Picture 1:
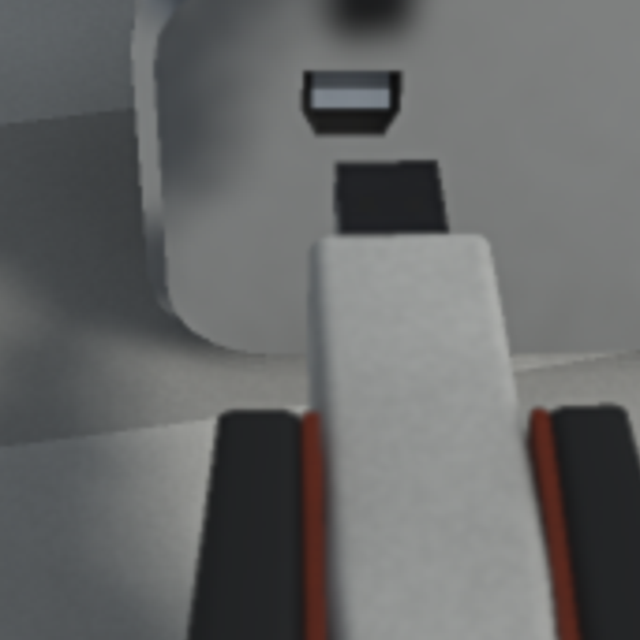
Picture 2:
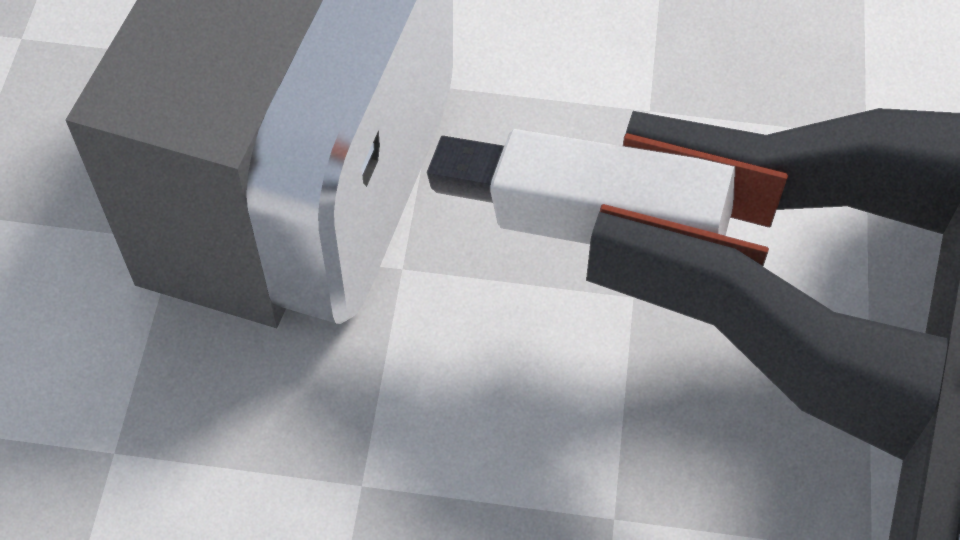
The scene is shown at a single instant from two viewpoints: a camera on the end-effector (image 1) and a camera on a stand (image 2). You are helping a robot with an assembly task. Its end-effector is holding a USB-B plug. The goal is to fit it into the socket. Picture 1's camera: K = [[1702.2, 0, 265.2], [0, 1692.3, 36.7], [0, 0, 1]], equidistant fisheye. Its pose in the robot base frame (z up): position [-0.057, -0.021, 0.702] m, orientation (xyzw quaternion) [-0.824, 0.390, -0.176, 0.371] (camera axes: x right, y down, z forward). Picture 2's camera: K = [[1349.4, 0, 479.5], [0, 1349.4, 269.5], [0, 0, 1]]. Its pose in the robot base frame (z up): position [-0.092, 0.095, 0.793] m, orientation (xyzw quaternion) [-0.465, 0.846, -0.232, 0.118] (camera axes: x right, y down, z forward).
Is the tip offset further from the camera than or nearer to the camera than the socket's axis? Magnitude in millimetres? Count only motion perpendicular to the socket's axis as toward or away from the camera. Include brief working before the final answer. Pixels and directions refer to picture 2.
Picture 2: tip at (436, 166), socket at (371, 161)
Picture 1: tip at (384, 196), socket at (351, 104)
Let g be the gap along the axis, d the offset away from picture 2's camera, and s the offset downward in picture 2
s ≈ -2.1 mm
In picture 2 it looks 10.8 mm out along the axis: 0.97 g + 0.24 d = 10.8
In picture 1 it looks 2.2 mm across the axis (right is positive): 0.48 d - 0.88 s = 2.2
Solving: g = 11.0 mm, d = 0.7 mm
Answer: Further, 0.7 mm

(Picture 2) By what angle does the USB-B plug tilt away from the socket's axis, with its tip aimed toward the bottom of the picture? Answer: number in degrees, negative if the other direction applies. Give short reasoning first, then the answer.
Tip at (436, 166)
30 mm back along its center line: (609, 196)
If it were straight, that would be at (608, 214)
The difference has a component of 17.6 px toward the top of the picture
At about 6.12 px/mm, that's 17.6 / 6.12 = 2.9 mm
Its tail end leans asin(2.9 / 30) = 6° that way, so its tip points toward the bottom of the picture
Answer: 6

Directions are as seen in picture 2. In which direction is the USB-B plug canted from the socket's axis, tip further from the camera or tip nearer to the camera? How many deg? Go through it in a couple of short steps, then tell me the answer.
If it were straight, the USB-B plug would be seen about 79° from end-on
It's seen about 72° from end-on
Its tail end leans 79 - 72 = 7° nearer to the camera, so its tip points further from the camera
Answer: Further, 7°

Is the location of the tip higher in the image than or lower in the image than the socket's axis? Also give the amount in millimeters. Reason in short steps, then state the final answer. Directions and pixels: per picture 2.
Tip at (436, 166), socket at (371, 161)
Gap along the axis ≈ 10.9 mm
Pushed straight in, it lands at (375, 149)
Its miss has a component of 12.3 px toward the top of the picture
Scale that way ≈ 5.91 px/mm
Offset = 12.3 / 5.91 = 2.1 mm
Answer: Higher, 2.1 mm
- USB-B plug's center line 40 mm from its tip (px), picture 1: (429, 595)
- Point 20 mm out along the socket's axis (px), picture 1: (360, 287)
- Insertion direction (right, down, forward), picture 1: [0.00, -0.66, 0.75]
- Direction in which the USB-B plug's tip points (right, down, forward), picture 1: [-0.02, -0.54, 0.84]
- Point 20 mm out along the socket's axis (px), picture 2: (483, 192)
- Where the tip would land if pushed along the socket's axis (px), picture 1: (377, 100)

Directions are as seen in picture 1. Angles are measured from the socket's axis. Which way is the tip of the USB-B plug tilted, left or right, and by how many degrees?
Left, 2 degrees

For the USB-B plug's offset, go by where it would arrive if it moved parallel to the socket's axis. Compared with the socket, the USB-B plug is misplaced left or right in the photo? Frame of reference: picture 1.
Right

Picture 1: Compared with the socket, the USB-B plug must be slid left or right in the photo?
Left
